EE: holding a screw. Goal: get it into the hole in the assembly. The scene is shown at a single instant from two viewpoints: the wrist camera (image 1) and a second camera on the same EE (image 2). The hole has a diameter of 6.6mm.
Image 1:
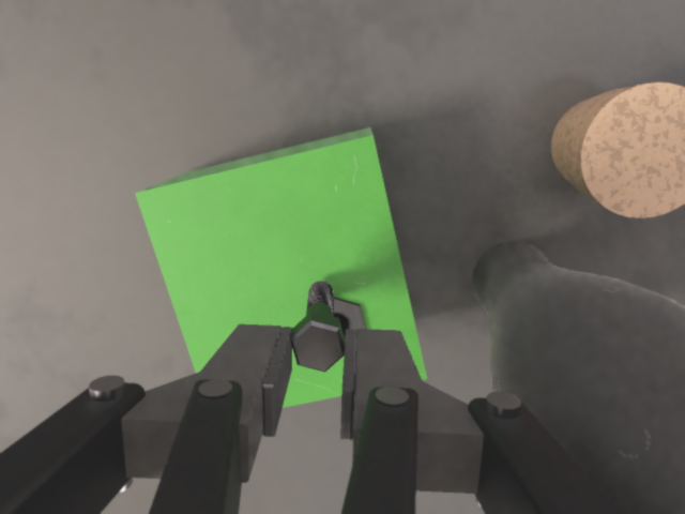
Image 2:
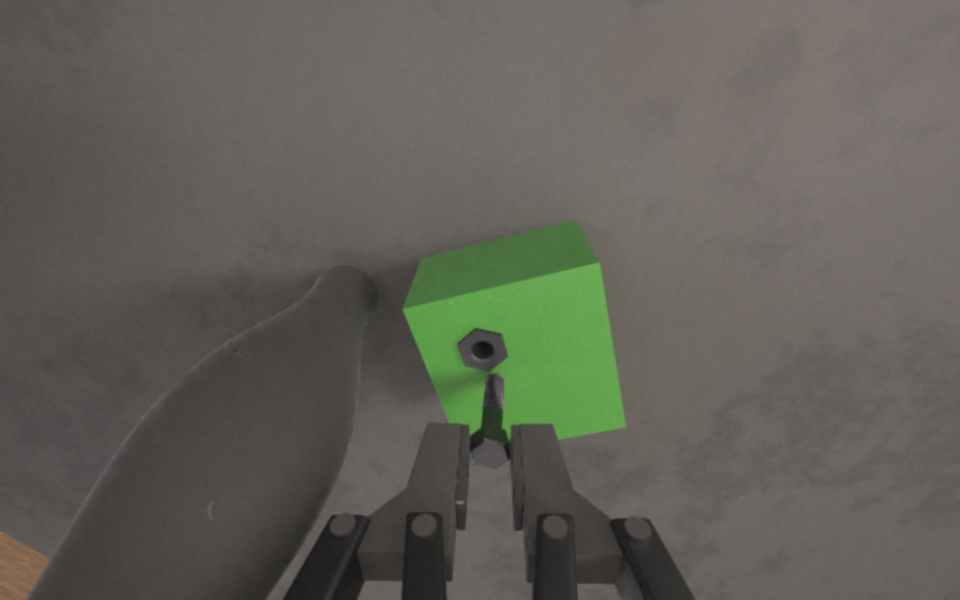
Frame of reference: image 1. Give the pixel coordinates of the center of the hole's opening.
x=336, y=326

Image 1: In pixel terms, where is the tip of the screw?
x=321, y=292

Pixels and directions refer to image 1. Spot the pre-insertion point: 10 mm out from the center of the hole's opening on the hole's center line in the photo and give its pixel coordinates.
x=334, y=344

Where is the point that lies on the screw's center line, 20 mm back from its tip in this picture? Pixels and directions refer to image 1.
x=319, y=326

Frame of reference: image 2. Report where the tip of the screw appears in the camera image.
x=495, y=380

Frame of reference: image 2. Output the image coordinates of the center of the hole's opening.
x=482, y=351

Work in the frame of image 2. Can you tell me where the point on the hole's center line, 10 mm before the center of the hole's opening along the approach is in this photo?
x=482, y=371

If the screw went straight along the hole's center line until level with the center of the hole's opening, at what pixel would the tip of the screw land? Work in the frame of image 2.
x=494, y=376

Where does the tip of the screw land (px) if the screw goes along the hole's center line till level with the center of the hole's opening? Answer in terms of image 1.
x=321, y=289

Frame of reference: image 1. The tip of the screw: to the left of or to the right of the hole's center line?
left

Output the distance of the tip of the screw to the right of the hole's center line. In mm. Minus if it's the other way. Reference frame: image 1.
-4.9

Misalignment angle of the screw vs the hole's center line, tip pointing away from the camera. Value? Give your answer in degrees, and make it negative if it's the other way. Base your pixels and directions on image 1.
0

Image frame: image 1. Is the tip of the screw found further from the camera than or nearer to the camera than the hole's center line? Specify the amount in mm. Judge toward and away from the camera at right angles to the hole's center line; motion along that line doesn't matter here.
8.9 mm nearer

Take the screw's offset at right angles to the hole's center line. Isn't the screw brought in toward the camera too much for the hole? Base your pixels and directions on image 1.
Yes

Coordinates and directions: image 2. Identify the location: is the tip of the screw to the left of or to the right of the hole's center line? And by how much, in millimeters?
3.8 mm right

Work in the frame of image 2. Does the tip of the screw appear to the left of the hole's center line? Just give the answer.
no

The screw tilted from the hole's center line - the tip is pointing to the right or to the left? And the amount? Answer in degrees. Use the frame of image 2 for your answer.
3° right

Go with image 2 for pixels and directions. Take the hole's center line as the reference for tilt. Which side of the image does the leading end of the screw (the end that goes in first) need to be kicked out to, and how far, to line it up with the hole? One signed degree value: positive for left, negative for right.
3°
